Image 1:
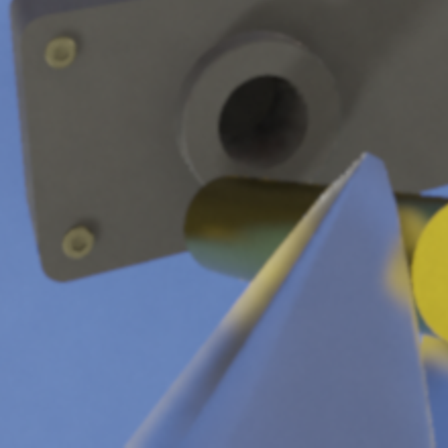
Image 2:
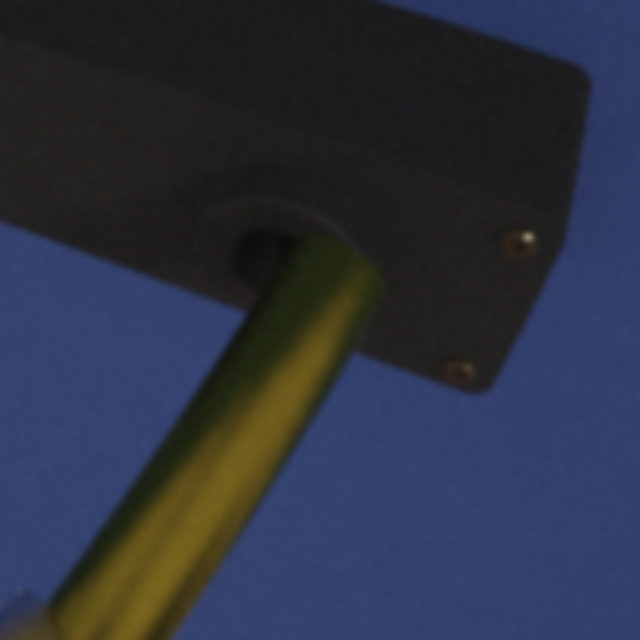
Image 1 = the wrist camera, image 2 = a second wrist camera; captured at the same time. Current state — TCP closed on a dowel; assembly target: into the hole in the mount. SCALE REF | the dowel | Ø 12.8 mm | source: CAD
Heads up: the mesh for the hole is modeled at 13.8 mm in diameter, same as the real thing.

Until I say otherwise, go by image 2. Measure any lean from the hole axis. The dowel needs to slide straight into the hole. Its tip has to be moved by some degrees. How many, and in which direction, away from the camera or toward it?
13 degrees, away from the camera.
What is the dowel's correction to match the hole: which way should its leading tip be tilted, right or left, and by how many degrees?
Left, 8 degrees
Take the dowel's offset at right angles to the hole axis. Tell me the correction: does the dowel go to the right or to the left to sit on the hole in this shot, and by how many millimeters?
To the left, 6.8 millimeters
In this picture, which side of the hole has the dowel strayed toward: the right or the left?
It has strayed toward the right.
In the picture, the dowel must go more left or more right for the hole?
More left
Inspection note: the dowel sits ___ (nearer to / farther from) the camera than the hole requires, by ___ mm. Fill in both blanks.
Nearer to, 11.7 mm
